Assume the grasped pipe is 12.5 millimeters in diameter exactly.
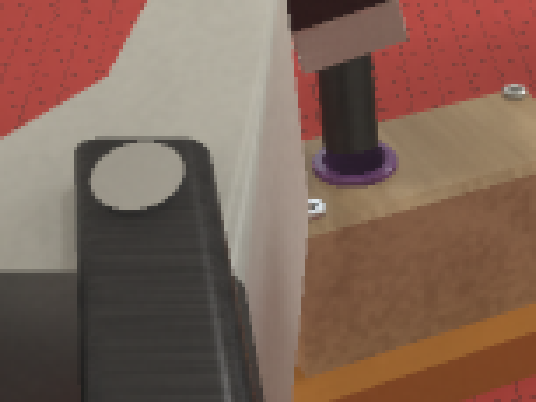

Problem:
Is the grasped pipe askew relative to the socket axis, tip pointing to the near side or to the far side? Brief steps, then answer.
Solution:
If it were straight, the grasped pipe would be seen about 61° from end-on
It's seen about 76° from end-on
Its back end leans 76 - 61 = 15° to the far side, so its tip points to the near side
=> Near side
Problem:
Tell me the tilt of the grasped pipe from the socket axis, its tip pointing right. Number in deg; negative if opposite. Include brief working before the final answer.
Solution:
Tip at (351, 146)
10 mm back along its center line: (347, 102)
If it were straight, that would be at (349, 106)
The difference has a component of 1.7 px left
At about 4.53 px/mm, that's 1.7 / 4.53 = 0.4 mm
Its back end leans asin(0.4 / 10) = 2° that way, so its tip points right
=> +2
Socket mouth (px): (354, 158)
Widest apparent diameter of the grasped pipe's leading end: 56 px
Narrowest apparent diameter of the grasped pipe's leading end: 14 px
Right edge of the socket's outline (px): (384, 156)
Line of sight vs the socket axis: 60°
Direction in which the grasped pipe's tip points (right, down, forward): [0.07, 0.98, 0.19]
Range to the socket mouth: 31.3 cm
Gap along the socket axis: 2.6 mm
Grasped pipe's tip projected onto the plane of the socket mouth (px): (352, 156)
